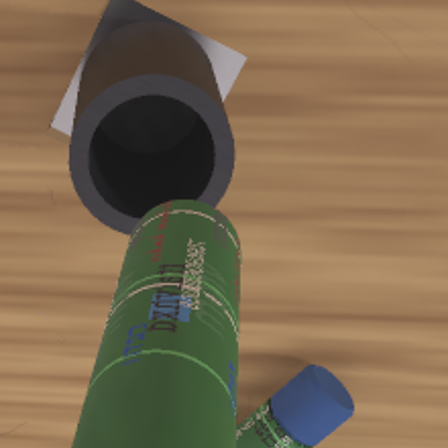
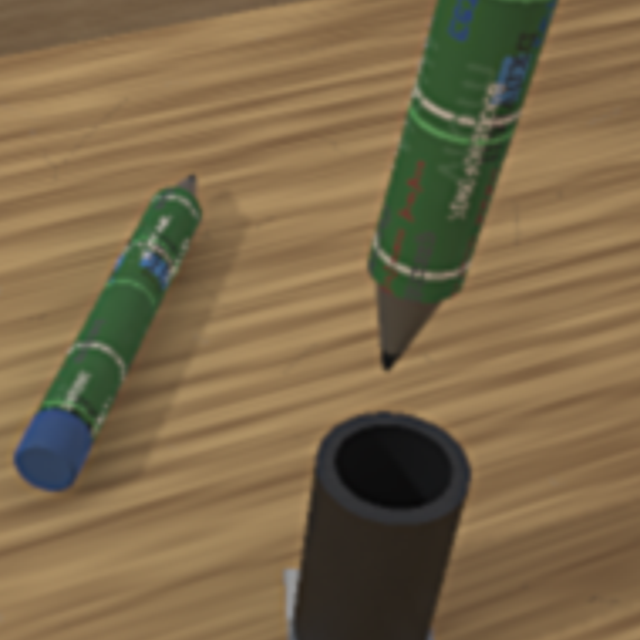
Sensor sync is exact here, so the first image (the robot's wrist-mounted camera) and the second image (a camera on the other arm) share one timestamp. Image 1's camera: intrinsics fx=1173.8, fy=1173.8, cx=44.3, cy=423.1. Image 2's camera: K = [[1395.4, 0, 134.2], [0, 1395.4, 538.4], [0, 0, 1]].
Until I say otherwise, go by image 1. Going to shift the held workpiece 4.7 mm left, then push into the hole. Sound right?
Not yet. Tilt the held workpiece's back end 5.3 deg right, pivoting on its leading end. Then make that move, and slide it straight in.
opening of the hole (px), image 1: (151, 158)
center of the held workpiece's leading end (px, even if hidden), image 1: (190, 208)
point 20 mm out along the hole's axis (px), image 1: (154, 201)
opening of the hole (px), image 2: (393, 465)
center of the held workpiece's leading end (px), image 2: (386, 368)
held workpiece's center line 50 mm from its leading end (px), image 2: (482, 49)
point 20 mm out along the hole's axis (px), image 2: (412, 372)
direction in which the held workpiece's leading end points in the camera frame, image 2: [-0.09, 0.67, 0.74]
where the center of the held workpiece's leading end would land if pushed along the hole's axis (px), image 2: (366, 473)
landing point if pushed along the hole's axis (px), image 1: (183, 160)
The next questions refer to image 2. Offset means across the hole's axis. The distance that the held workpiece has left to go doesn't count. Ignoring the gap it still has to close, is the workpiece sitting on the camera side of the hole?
Yes
